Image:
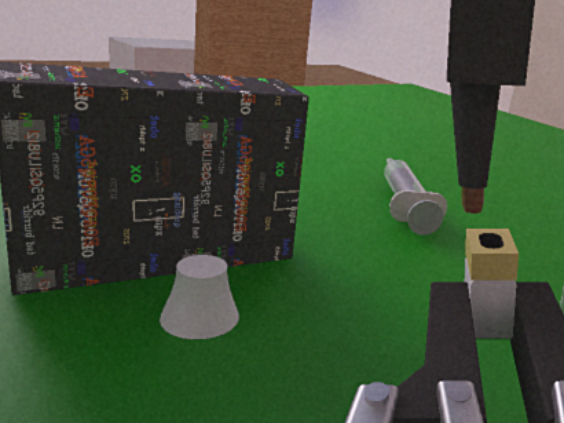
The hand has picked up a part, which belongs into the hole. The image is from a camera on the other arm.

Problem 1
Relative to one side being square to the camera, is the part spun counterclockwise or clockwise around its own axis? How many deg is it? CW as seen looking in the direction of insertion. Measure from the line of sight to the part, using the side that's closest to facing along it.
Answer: counterclockwise, 9°
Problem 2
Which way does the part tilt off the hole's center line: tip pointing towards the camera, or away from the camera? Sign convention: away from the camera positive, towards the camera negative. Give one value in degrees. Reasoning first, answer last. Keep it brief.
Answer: Tip at (472, 210)
20 mm back along its center line: (474, 122)
If it were straight, that would be at (475, 124)
The difference has a component of 3.7 px away from the camera
At about 0.95 px/mm, that's 3.7 / 0.95 = 3.9 mm
Its tail end leans asin(3.9 / 20) = 11° that way, so its tip points towards the camera
Answer: -11
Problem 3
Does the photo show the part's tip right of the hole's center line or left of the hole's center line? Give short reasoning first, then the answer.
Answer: Tip at (472, 210), hole at (491, 240)
Gap along the axis ≈ 9.3 mm
Pushed straight in, it lands at (470, 247)
Its miss has a component of 20.0 px left
Scale that way ≈ 4.22 px/mm
Offset = 20.0 / 4.22 = 4.7 mm
Answer: left
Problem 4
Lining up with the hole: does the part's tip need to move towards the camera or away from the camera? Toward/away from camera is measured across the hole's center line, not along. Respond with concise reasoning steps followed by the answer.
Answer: Tip at (472, 210), hole at (491, 240)
Gap along the axis ≈ 9.3 mm
Pushed straight in, it lands at (470, 247)
Its miss has a component of 8.3 px towards the camera
Scale that way ≈ 1.71 px/mm
Offset = 8.3 / 1.71 = 4.9 mm
Answer: away
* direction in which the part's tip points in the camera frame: [-0.01, 0.99, 0.16]
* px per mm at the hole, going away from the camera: 1.7
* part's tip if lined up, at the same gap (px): (492, 204)
